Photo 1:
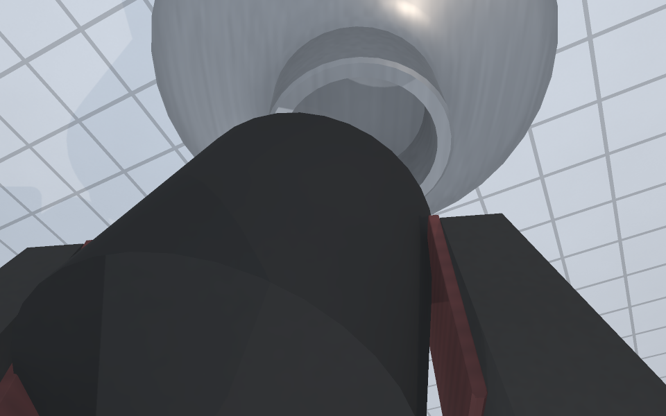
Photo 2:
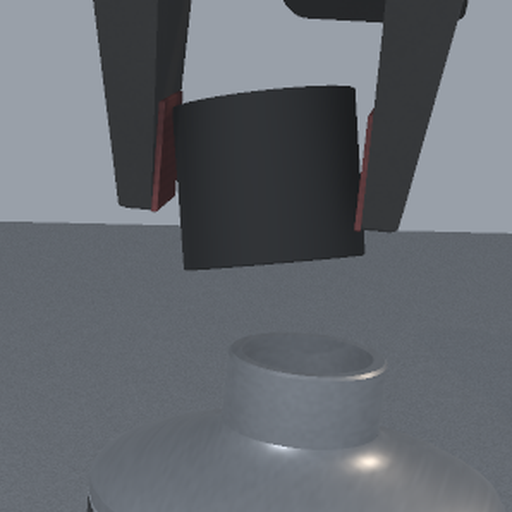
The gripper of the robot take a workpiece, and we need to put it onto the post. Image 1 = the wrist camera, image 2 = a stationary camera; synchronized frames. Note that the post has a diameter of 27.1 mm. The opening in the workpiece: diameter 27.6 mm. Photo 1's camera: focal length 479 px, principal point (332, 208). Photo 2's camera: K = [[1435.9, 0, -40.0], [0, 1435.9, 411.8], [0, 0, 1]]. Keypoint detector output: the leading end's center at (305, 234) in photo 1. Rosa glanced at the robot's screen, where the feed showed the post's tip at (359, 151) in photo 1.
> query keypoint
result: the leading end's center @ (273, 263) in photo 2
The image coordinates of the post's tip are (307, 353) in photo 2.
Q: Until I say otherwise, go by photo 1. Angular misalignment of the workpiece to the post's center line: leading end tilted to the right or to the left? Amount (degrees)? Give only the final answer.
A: right, 12°
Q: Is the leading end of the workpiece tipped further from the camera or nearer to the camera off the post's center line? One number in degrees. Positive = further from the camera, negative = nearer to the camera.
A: 10
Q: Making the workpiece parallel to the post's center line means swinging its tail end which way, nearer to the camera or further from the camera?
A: further
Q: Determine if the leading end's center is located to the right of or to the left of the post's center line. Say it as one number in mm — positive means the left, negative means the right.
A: 7
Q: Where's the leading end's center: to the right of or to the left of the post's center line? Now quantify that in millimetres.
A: left, 7 mm
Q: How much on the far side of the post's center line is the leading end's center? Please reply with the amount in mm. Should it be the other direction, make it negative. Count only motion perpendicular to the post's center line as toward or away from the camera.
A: 2
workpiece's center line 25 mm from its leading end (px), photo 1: (220, 405)
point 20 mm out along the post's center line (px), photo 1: (366, 247)
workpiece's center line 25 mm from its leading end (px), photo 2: (263, 113)
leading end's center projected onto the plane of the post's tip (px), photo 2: (264, 350)
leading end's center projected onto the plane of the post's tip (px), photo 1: (310, 163)
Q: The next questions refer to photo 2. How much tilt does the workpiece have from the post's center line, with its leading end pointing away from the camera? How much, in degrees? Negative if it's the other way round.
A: -12
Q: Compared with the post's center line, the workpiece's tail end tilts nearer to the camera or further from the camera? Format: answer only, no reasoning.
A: further
